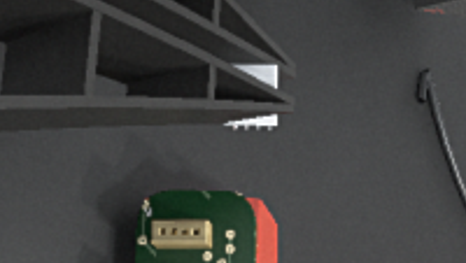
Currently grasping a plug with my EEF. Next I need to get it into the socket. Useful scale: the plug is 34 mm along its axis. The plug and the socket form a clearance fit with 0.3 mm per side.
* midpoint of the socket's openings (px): (179, 231)
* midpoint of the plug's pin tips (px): (252, 127)
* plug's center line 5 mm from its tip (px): (251, 121)
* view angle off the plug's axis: 17°

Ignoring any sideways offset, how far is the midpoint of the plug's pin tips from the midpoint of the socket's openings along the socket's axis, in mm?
Can't tell exactly when looking along the axis: probably 0 to 11 mm. A look from the side would settle it.
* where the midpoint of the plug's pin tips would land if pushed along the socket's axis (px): (252, 128)

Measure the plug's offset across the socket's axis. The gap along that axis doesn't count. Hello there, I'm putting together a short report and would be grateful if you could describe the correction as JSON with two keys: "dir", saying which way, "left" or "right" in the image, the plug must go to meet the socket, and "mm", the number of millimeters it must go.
{"dir": "left", "mm": 15.7}

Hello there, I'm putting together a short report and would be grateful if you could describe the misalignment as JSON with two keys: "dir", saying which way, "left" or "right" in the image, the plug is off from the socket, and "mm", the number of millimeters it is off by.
{"dir": "right", "mm": 15.7}

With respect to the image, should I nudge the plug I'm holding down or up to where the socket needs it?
down

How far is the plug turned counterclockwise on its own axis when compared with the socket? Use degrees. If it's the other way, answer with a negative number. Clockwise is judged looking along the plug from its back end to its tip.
0
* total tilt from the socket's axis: 1°
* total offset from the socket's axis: 28.3 mm
